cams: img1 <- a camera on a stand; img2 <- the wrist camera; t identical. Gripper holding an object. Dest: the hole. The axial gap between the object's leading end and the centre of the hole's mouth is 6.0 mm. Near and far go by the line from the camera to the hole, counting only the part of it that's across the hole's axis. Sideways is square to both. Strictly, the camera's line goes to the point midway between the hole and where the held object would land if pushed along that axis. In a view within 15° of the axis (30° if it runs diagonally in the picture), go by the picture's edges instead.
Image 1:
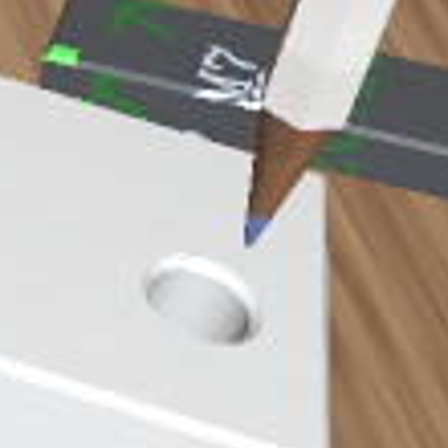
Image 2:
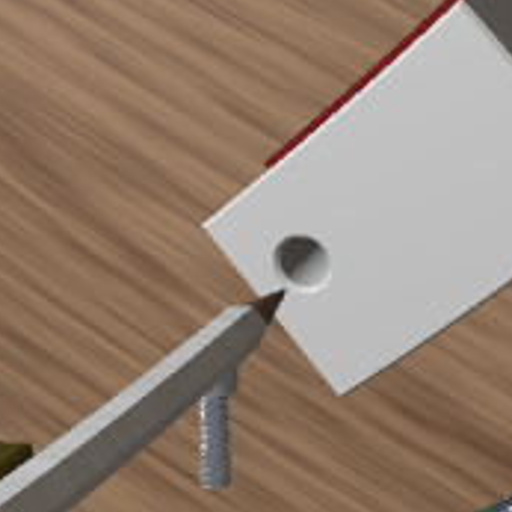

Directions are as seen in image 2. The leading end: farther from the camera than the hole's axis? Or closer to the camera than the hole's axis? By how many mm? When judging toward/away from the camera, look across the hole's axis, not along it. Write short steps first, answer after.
Image 2: leading end at (284, 290), hole at (302, 264)
Image 1: leading end at (248, 243), hole at (202, 299)
Let g be the gap along the axis, d the offset away from image 2's camera, and s the offset to the right in image 2
s ≈ 1.0 mm
In image 2 it looks 4.6 mm out along the axis: 0.54 g + 0.84 d = 4.6
In image 1 it looks 5.6 mm out along the axis: 0.78 g + 0.23 d + 0.58 s = 5.6
Solving: g = 5.9 mm, d = 1.7 mm
So: Farther, 1.7 mm
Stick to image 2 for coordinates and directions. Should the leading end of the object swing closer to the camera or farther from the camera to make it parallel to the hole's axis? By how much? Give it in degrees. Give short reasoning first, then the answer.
If it were straight, the object would be seen about 34° from end-on
It's seen about 29° from end-on
Its rear end leans 34 - 29 = 5° closer to the camera, so its leading end points farther from the camera
So: Closer, 5°
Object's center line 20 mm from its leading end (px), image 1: (322, 52)
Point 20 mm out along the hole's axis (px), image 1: (296, 116)
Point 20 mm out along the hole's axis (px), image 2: (244, 319)
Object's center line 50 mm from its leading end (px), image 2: (121, 429)
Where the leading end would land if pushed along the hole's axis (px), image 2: (300, 275)
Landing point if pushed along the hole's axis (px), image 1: (221, 295)
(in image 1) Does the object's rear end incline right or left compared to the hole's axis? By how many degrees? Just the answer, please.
Left, 4°
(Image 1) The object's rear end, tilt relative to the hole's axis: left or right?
Left
